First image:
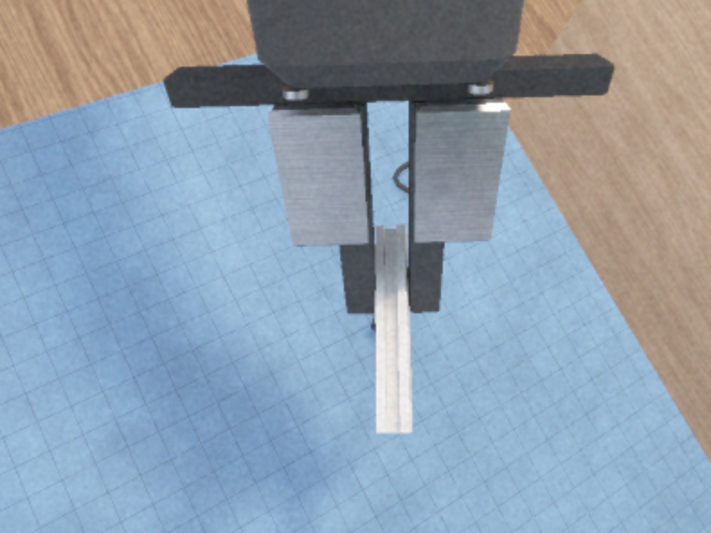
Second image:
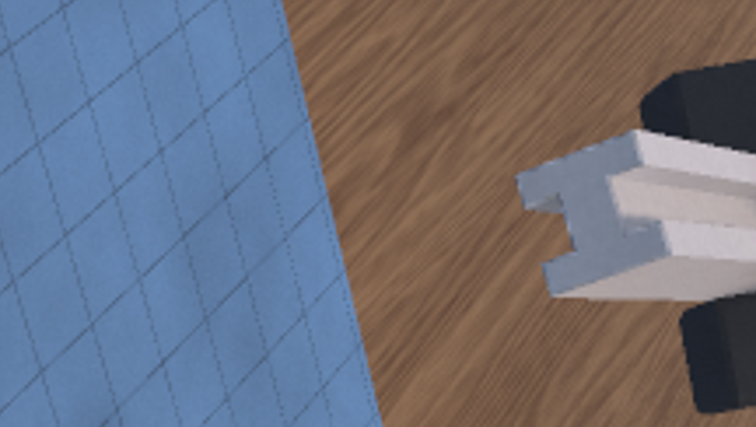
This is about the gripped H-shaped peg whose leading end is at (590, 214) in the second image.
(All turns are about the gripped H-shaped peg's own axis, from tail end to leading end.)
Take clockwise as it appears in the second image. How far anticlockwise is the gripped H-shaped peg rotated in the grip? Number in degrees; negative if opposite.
6.6

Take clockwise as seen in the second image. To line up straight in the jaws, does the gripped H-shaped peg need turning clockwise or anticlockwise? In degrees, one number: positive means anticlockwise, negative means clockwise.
-6.6

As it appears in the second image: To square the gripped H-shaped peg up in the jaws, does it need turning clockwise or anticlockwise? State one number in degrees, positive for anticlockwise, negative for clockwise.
-6.6
